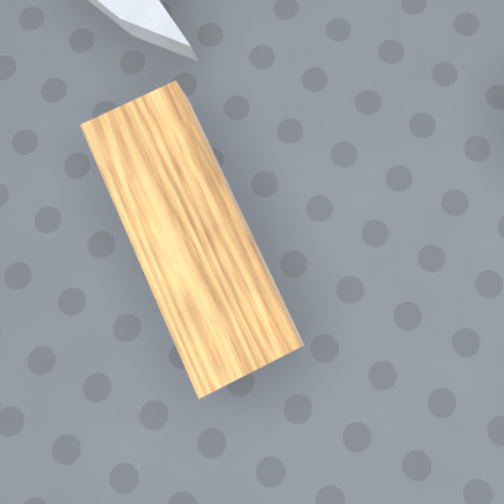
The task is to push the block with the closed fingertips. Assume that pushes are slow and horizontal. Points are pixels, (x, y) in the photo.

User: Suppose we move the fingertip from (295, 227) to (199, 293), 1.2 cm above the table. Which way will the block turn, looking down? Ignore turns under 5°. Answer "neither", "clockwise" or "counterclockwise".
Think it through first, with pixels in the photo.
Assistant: In the photo, it goes mostly left.
The center of mass is at (193, 236).
The push's line passes below the center of mass.
Pushing left, below the center of mass, turns it clockwise.
Answer: clockwise
